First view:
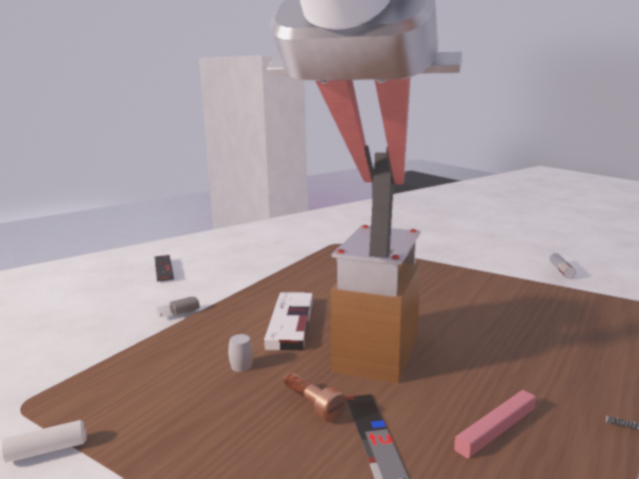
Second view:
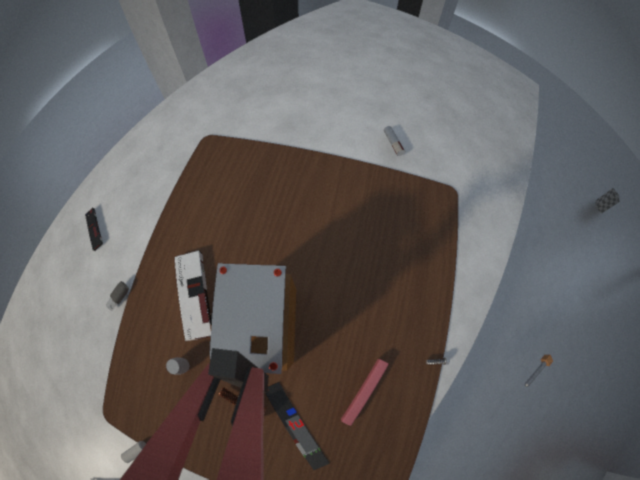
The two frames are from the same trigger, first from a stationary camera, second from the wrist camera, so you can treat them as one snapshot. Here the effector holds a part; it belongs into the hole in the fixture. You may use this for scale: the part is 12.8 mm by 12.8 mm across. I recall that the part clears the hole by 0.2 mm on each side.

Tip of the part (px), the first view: (379, 256)
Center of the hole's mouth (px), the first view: (385, 250)
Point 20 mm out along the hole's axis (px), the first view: (386, 226)
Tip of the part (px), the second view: (259, 383)
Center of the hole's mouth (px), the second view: (258, 345)
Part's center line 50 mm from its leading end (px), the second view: (239, 372)
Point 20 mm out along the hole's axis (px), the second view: (252, 345)
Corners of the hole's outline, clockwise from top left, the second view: (250, 335), (268, 337), (267, 354), (249, 353)
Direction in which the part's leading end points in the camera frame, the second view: [0.01, 0.60, 0.80]
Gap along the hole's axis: 4.4 mm
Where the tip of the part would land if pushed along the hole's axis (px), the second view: (260, 382)
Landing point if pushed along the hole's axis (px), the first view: (379, 262)
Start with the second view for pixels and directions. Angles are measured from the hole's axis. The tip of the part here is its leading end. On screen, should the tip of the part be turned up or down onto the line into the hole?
up
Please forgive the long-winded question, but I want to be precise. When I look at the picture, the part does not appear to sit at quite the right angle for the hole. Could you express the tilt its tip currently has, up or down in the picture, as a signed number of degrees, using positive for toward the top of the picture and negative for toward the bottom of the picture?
-16°
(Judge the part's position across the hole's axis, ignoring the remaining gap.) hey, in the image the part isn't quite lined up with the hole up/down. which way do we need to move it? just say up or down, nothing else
up
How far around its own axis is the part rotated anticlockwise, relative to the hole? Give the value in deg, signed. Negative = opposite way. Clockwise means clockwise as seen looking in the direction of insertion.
0
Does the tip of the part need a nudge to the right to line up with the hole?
No
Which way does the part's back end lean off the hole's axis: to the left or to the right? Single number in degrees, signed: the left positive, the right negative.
1
